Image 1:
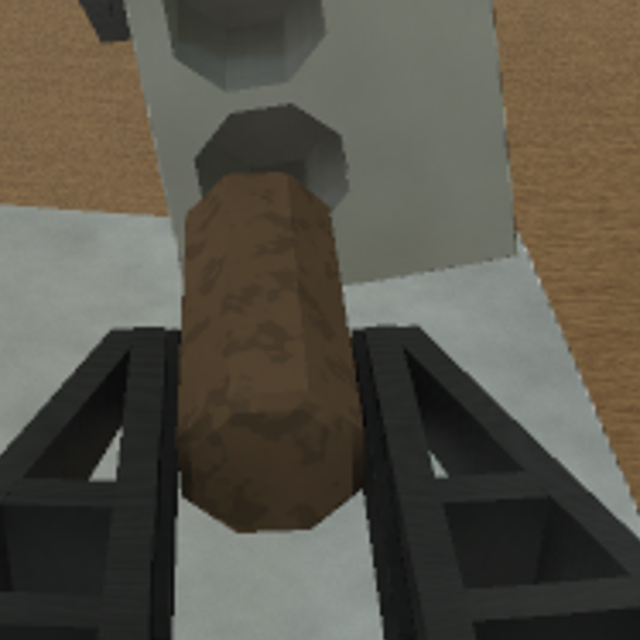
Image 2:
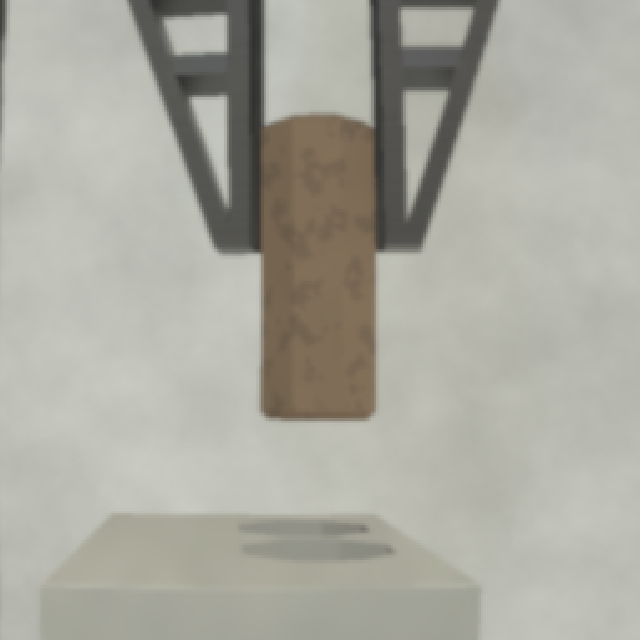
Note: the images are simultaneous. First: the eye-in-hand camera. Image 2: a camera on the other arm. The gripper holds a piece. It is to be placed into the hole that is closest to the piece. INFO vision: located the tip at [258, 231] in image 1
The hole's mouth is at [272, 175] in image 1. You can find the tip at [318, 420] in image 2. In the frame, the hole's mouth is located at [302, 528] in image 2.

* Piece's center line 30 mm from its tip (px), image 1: [270, 441]
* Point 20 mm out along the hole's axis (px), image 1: [281, 283]
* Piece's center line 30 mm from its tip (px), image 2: [318, 156]
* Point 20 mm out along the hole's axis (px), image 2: [304, 351]
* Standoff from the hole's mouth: 12.3 mm
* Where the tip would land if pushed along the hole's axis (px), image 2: [317, 529]
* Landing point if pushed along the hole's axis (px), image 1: [255, 168]
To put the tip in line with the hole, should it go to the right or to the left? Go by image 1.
Right
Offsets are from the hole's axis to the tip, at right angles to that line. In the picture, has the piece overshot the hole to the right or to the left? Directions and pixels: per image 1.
It has overshot to the left.
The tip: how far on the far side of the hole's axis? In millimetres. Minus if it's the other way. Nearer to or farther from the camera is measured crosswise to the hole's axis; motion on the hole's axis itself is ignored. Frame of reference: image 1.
-0.8
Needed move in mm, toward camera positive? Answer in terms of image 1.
-0.8 mm
